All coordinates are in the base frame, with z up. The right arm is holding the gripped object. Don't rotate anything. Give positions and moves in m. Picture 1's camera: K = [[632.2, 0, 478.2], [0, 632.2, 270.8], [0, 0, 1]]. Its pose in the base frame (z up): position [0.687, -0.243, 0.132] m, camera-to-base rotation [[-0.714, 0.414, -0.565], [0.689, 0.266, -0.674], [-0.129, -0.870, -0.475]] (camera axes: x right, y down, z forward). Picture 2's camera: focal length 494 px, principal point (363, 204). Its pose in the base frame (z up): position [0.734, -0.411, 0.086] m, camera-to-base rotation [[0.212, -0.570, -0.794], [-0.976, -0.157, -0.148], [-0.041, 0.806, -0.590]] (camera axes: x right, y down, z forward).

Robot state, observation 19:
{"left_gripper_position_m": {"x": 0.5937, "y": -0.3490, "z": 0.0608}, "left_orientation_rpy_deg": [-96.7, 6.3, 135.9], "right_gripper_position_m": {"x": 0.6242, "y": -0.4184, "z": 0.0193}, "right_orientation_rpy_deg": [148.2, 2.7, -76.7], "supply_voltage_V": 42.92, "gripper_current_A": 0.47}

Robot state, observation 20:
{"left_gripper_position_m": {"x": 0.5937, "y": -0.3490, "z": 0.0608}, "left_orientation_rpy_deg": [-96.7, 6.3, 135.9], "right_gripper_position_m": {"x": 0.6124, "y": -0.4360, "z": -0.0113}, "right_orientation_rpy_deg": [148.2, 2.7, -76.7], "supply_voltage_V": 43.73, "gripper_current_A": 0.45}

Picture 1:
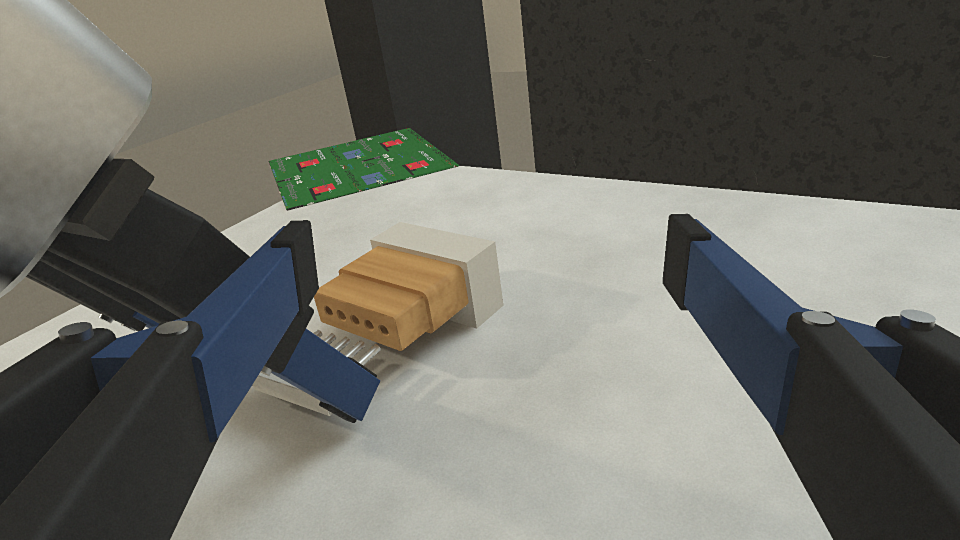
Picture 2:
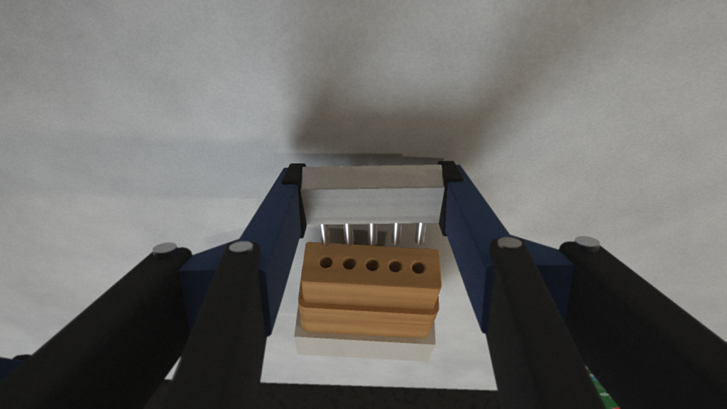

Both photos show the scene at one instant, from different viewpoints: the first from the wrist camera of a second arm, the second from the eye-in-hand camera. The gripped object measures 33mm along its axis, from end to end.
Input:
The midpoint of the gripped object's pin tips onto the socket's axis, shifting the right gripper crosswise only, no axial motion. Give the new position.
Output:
{"x": 0.6125, "y": -0.4364, "z": -0.0059}

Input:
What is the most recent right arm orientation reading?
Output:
[148.2, 2.7, -76.7]
